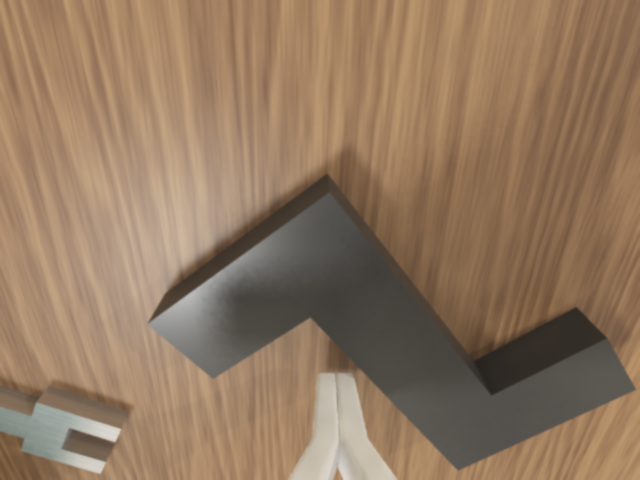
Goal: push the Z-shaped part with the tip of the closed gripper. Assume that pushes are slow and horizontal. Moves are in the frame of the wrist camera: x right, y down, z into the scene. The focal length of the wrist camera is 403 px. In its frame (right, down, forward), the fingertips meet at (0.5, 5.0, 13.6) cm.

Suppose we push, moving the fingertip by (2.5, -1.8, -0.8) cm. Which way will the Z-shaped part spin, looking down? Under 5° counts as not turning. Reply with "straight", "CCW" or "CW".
straight
